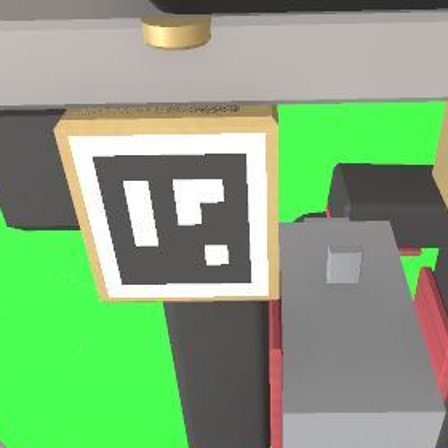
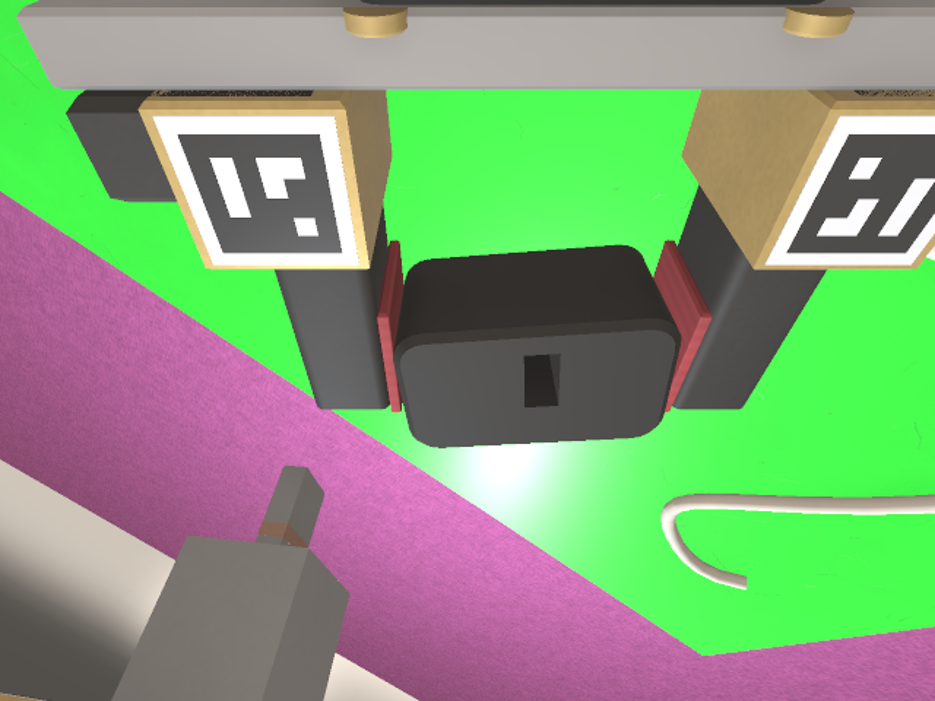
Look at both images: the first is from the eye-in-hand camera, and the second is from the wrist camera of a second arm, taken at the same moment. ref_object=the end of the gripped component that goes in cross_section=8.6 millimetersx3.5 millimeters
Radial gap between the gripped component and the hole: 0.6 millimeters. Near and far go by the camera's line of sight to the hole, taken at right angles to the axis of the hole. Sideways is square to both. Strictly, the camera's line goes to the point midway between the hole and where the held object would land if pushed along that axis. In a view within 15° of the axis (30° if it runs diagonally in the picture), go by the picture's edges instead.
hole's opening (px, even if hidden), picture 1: x=358, y=323
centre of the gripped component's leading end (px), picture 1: x=325, y=225
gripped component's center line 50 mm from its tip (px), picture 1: x=352, y=419
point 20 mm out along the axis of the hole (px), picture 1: x=381, y=386
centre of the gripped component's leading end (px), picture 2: x=305, y=479
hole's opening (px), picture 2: x=541, y=381
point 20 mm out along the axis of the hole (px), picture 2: x=562, y=511
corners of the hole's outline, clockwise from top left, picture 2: x=523, y=355, x=560, y=353, x=558, y=405, x=524, y=407
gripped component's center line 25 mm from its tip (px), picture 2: x=239, y=673
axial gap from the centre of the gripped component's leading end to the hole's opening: 5 mm
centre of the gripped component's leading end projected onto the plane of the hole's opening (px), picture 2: x=313, y=451
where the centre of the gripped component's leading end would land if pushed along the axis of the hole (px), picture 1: x=319, y=209
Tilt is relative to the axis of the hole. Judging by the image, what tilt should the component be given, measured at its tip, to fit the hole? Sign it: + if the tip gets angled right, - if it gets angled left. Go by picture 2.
-6°
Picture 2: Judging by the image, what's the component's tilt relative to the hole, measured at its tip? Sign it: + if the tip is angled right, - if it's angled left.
6°
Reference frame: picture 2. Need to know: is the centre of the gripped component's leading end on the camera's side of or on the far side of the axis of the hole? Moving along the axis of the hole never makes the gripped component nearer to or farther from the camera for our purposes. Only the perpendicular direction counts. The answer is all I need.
far side
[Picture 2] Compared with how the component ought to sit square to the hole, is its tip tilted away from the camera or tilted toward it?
Toward it
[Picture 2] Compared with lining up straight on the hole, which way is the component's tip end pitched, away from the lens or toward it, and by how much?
Toward the lens, 11°
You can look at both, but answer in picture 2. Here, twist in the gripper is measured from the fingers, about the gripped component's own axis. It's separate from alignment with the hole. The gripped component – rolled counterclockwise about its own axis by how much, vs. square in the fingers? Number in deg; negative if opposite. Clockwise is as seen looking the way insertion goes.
0
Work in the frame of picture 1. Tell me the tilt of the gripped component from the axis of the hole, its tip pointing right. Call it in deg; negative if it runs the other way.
6
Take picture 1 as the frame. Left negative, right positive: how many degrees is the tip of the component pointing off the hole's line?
6°
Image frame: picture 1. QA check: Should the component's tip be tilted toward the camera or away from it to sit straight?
The tip should be tilted 11° toward the camera.
